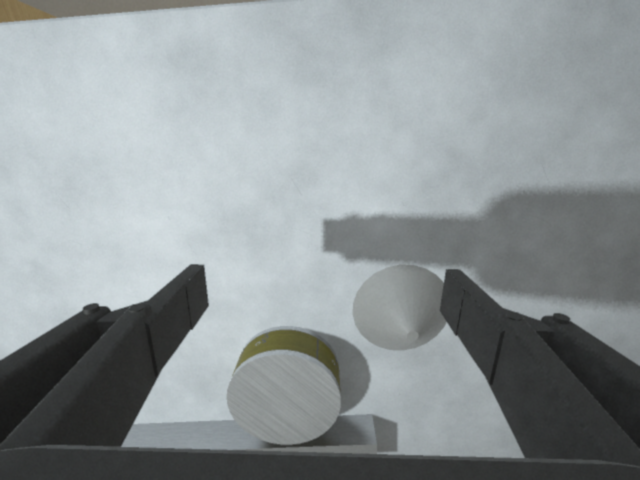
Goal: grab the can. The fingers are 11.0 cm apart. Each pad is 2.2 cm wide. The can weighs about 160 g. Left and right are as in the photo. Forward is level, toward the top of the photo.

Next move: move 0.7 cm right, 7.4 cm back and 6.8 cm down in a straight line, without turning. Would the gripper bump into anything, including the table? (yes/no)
yes
